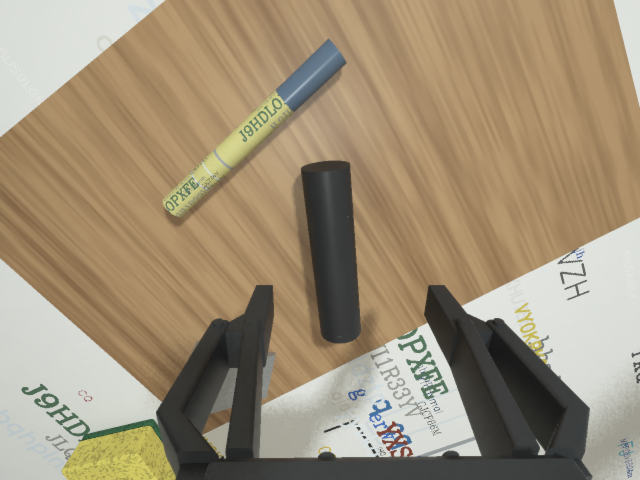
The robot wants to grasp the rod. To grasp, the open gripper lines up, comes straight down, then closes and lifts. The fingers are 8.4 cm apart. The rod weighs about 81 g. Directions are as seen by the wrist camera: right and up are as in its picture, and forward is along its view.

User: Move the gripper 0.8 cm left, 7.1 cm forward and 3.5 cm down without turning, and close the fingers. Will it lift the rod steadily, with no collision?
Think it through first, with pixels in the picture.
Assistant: Open fingertips: (275, 331) and (387, 331)
Their height above the table: 1.6 cm
Way in: clear.
The fingers overlap it by 1.4 cm from their tips.
Width at the pads: 3.0 cm
Once gripped, the pads press on it about 5° from head-on.
Weight: about 81 g
Center of mass: (333, 256), 5.9 cm horizontally from the middle of where it's gripped
The pads can hold that.
Answer: Yes
